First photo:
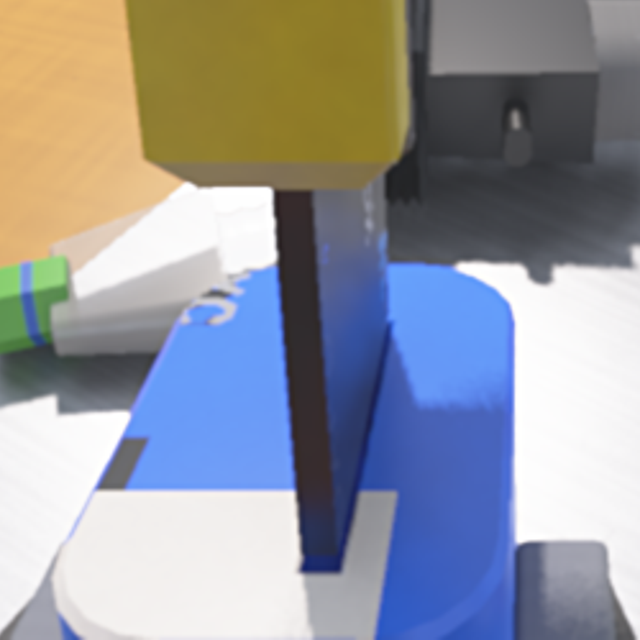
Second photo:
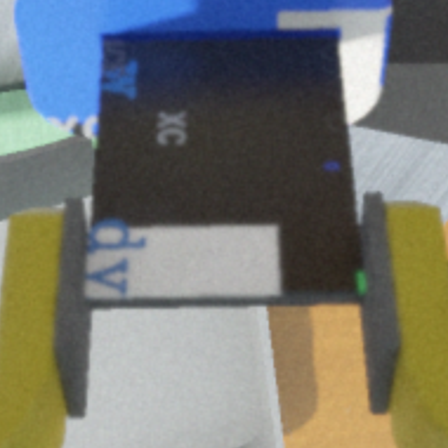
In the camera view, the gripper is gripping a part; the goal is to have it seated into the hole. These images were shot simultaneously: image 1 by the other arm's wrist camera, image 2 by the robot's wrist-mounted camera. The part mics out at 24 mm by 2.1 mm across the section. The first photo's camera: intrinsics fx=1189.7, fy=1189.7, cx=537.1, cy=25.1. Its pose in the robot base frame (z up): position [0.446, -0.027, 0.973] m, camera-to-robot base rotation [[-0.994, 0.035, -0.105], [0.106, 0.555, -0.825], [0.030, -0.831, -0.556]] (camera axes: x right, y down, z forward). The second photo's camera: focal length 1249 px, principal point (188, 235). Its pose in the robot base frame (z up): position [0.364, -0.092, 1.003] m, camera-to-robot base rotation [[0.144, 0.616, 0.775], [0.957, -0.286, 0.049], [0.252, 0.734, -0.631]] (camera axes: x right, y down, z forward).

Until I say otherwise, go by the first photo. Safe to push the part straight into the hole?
Yes. It's lined up and straight, so slide it straight in.
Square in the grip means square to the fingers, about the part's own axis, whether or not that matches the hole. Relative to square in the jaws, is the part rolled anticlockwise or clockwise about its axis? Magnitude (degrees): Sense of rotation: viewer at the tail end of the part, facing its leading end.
0°
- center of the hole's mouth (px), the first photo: (352, 427)
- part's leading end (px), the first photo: (351, 417)
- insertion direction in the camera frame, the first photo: [0.00, 0.95, 0.32]
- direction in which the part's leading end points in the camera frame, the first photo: [0.00, 0.95, 0.32]
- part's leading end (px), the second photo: (220, 45)
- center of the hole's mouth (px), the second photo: (220, 40)
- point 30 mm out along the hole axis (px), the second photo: (224, 275)
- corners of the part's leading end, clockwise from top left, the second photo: (102, 40), (339, 34), (337, 50), (103, 55)
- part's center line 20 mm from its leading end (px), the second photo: (223, 195)
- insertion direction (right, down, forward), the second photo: [0.00, -0.78, 0.62]
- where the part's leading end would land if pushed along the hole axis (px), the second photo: (220, 40)
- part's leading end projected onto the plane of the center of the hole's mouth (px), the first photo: (352, 427)
